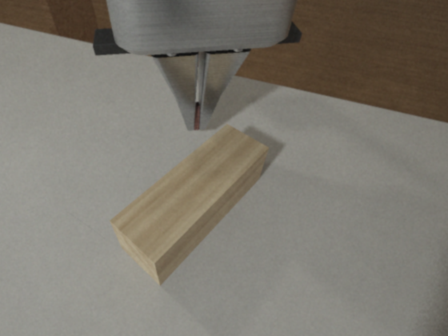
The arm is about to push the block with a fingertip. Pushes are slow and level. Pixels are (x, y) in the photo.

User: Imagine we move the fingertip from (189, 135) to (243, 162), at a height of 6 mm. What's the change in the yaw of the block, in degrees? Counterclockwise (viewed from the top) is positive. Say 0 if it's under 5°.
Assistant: -21
